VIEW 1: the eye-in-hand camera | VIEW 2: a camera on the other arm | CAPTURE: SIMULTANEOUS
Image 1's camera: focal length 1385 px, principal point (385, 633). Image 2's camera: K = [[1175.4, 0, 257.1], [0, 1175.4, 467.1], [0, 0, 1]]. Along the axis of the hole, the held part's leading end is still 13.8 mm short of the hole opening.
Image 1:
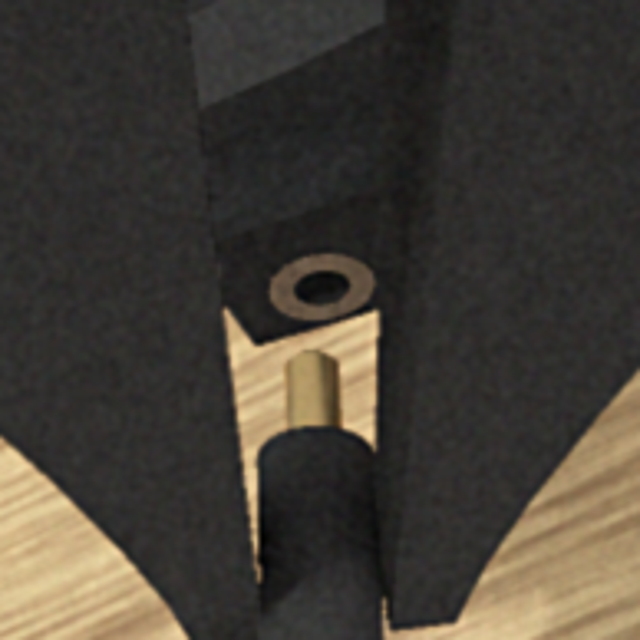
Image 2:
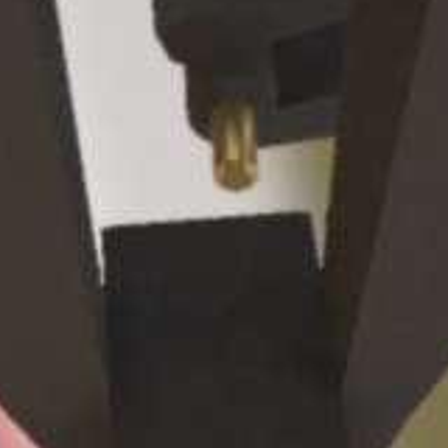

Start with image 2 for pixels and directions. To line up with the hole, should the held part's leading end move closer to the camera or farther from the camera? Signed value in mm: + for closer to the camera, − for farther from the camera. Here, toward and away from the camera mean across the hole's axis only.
0.4
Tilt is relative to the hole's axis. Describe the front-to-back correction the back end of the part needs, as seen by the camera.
Leaning toward the camera
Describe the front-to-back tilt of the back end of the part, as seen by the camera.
Leaning away from the camera
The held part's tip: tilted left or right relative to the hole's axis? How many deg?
3° left
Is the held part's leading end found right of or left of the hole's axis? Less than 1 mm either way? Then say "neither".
right
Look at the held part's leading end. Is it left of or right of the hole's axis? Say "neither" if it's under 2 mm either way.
right
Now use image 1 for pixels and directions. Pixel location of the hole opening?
(321, 288)
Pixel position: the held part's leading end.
(312, 361)
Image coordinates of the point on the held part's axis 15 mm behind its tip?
(316, 494)
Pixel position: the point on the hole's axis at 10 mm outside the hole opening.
(332, 367)
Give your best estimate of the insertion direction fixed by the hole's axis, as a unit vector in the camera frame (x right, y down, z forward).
[-0.13, -0.92, 0.38]
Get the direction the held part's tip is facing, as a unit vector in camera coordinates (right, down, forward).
[-0.05, -0.91, 0.41]
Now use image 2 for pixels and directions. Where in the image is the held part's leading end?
(236, 181)
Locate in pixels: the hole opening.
(183, 284)
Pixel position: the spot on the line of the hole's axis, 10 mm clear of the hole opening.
(175, 212)
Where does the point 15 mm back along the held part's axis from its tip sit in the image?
(230, 89)
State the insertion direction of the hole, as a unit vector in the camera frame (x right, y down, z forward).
[0.11, 0.90, -0.43]
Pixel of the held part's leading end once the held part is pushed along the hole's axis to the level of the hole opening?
(249, 278)
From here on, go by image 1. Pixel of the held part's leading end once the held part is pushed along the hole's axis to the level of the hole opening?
(297, 247)
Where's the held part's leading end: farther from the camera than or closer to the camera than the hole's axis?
closer
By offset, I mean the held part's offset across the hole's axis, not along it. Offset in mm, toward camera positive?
7.2 mm
